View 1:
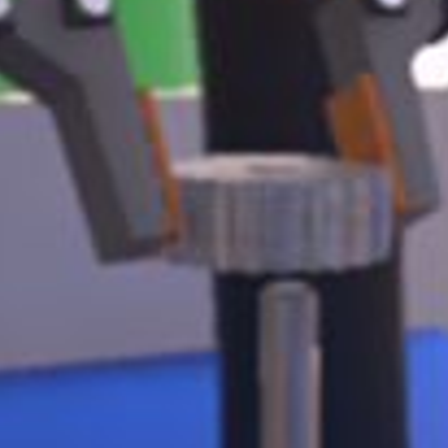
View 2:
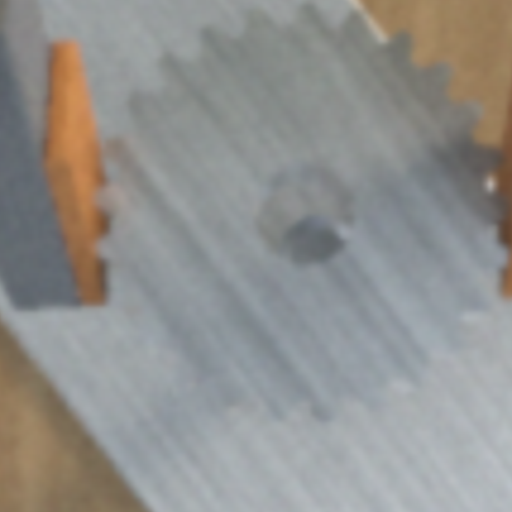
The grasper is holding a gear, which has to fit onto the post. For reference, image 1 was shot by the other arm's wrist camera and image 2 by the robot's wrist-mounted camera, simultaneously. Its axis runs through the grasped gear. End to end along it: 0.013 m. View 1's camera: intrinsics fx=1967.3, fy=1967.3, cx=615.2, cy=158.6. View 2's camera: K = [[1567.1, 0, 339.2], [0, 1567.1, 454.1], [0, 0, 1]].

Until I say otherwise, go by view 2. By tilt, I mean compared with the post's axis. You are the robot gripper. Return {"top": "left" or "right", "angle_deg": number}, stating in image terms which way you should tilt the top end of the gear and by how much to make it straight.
{"top": "left", "angle_deg": 2}

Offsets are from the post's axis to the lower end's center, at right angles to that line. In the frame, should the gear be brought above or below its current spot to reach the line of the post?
Below

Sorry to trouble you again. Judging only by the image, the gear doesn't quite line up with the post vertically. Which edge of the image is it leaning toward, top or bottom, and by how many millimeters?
Top, 1.9 mm

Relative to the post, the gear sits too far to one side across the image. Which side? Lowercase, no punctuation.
left

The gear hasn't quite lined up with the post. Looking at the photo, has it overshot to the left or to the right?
It has overshot to the left.

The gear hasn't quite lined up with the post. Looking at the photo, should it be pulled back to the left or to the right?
It should be pulled back to the right.
